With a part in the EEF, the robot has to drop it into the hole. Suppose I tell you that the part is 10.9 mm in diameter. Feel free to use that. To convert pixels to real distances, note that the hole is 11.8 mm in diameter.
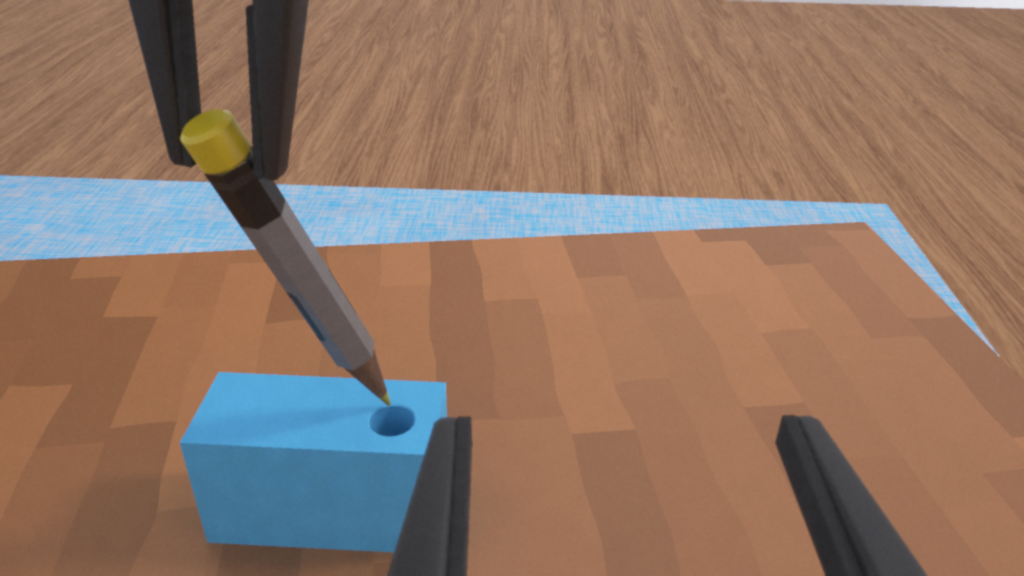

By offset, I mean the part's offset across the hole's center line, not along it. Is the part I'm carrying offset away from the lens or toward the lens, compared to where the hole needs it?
It's offset away from the lens.
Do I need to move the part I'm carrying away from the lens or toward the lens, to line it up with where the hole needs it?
I need to move it toward the lens.
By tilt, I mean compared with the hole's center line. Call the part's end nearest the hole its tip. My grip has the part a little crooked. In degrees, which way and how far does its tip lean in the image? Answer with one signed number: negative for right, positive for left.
-19.6°
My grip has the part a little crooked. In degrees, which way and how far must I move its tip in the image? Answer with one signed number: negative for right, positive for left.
19.6°
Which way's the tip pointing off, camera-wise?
Away from the camera.
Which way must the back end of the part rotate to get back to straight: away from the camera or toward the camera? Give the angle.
Away from the camera, 7.6°
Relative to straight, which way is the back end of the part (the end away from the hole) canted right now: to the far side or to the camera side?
Camera side
